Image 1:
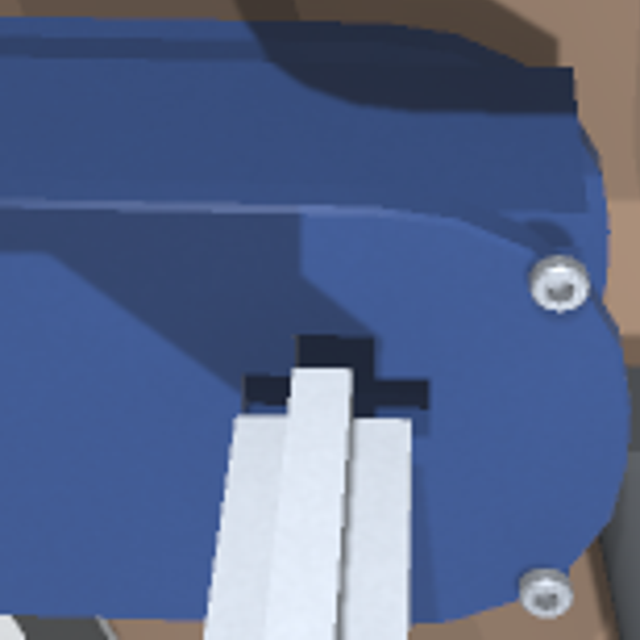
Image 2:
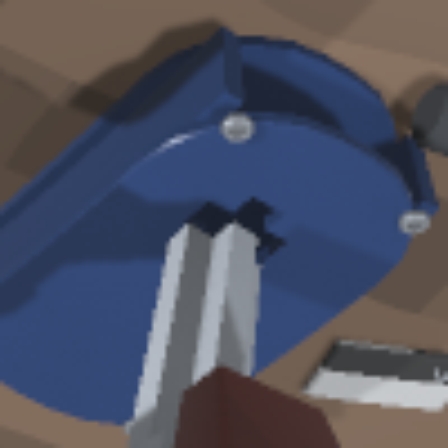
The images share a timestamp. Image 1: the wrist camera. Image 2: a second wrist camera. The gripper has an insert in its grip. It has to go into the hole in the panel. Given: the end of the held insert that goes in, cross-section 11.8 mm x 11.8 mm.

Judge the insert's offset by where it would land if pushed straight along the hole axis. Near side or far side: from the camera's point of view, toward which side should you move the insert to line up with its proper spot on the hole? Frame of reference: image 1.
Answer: Far side
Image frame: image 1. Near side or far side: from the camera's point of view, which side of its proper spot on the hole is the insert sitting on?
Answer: Near side
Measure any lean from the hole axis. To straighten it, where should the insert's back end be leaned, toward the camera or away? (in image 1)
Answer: It should be leaned away from the camera.
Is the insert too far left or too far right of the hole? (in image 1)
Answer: left
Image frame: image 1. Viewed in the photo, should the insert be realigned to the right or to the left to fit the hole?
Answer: Right
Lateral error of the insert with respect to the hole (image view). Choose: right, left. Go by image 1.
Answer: Left
